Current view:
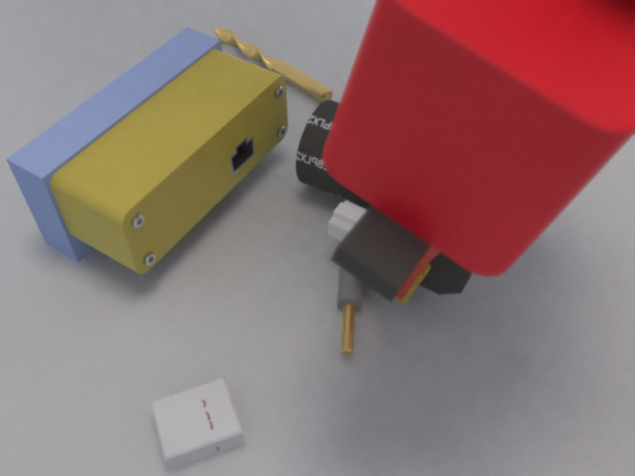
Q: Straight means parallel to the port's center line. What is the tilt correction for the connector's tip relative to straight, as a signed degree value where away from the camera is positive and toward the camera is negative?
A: +2°
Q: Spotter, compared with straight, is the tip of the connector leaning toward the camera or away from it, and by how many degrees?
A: Toward the camera, 2°
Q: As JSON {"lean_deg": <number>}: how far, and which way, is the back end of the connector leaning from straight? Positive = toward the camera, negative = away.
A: {"lean_deg": -2}
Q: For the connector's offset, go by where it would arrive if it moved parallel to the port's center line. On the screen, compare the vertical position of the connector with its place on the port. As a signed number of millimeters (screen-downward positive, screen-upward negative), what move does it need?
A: -6 mm
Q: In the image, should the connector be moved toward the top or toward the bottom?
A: Top
